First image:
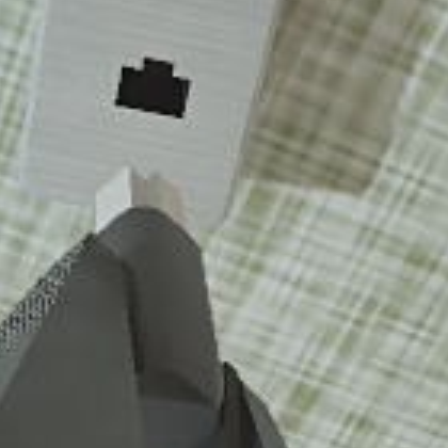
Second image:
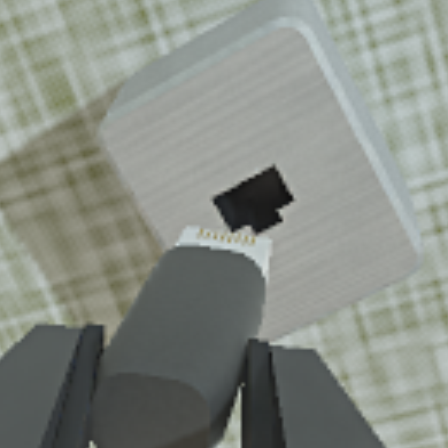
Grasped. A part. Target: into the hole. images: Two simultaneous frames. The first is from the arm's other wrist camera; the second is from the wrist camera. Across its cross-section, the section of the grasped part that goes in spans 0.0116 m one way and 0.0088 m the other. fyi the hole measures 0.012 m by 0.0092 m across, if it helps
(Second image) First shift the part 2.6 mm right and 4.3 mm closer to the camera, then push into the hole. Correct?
No. That move goes the wrong way. Tilt the part's rear end 5° right, pivoting on its tip. Turn it 35° counterclockwise, as seen from its rear end. Shift the part 2.6 mm right and 4.3 mm farther from the camera. Then slide it straight in.
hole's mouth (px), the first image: (153, 92)
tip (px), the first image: (140, 205)
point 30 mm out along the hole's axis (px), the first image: (151, 153)
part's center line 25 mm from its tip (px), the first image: (148, 295)
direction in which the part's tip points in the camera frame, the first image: [-0.06, -0.58, 0.81]
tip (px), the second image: (226, 255)
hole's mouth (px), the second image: (252, 199)
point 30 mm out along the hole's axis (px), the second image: (243, 265)
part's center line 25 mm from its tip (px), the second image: (194, 326)
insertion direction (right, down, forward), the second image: [0.09, -0.47, 0.88]
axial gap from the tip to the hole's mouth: 38.2 mm
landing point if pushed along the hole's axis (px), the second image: (241, 172)
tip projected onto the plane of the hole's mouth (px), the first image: (144, 119)
